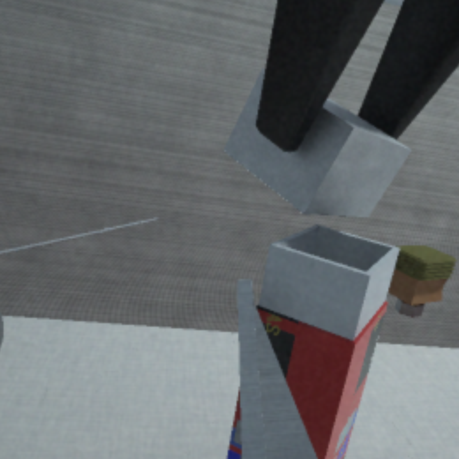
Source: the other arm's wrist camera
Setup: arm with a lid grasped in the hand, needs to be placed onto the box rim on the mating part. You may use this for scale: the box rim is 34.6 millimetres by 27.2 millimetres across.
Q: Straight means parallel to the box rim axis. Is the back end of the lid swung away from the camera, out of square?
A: No
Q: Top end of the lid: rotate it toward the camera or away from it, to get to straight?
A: Away
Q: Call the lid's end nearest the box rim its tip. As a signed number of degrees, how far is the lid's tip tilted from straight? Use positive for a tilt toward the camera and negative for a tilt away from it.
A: -4°
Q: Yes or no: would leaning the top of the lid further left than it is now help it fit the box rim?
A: yes
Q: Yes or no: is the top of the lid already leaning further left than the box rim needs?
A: no
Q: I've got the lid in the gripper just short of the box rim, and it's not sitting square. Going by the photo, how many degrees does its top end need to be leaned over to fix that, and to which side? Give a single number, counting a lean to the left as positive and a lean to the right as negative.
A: 18°
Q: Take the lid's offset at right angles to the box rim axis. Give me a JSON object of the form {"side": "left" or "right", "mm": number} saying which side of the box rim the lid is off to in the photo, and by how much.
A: {"side": "left", "mm": 15}
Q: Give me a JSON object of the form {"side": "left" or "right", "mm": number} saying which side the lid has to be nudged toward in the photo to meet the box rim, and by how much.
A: {"side": "right", "mm": 15}
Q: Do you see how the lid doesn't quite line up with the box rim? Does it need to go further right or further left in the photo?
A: It needs to go further right.
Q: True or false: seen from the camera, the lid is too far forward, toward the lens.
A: False
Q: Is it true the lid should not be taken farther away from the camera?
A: Yes
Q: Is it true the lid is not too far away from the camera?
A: No
